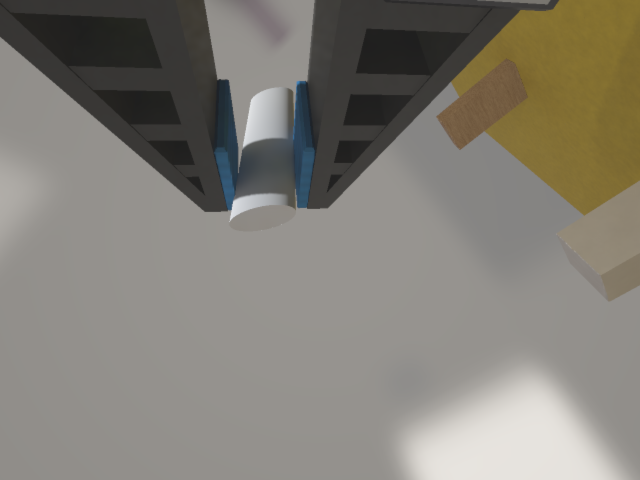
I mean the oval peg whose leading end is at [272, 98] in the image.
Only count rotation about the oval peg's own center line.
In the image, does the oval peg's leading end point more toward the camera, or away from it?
Away
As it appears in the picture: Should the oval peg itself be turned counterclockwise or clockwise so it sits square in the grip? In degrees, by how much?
18 degrees clockwise
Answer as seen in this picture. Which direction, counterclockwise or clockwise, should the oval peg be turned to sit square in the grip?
Clockwise
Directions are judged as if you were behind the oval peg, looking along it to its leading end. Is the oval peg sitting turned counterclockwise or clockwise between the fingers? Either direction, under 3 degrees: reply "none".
Counterclockwise
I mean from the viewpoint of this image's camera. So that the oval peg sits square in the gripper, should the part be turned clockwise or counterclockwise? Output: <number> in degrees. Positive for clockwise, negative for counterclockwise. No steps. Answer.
18
